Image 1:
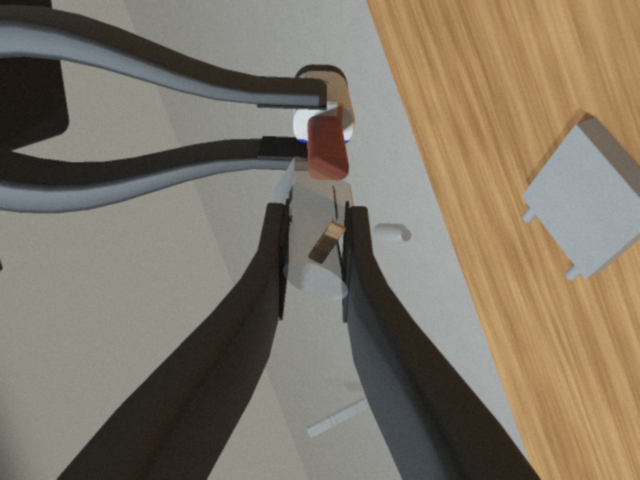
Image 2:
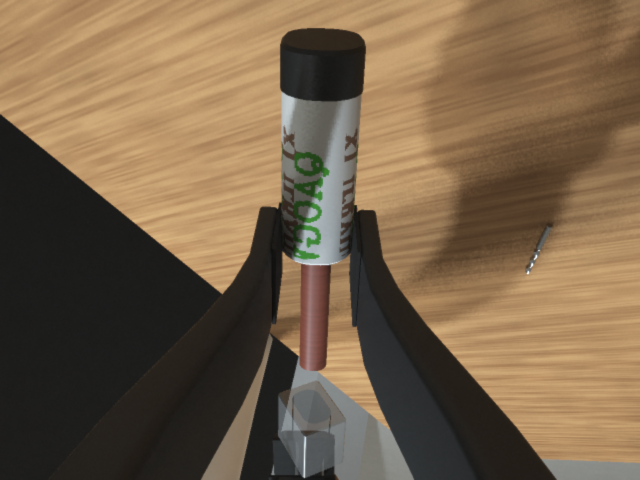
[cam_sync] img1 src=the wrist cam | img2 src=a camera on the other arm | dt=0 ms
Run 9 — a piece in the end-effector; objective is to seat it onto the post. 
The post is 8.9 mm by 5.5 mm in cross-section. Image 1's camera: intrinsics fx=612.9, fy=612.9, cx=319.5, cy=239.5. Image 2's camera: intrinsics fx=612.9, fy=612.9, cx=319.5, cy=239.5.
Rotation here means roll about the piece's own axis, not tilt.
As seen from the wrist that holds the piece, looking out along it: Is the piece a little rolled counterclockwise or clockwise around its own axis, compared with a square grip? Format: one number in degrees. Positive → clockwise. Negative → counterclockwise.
28

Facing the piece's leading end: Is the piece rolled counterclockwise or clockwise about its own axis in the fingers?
counterclockwise

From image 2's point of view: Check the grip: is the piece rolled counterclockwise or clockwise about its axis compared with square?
counterclockwise

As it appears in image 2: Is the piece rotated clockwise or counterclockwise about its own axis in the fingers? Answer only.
counterclockwise
